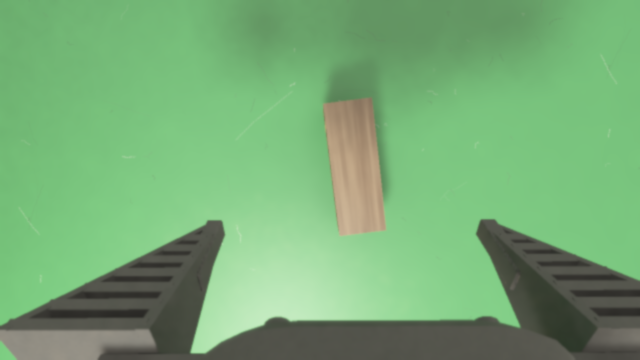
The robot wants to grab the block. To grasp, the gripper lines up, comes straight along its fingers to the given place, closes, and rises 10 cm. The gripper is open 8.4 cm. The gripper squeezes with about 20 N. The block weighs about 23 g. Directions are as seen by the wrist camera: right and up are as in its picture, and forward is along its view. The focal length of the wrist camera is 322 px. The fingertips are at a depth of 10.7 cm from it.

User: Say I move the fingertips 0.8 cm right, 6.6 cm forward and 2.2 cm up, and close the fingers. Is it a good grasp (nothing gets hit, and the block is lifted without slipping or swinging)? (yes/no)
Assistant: yes
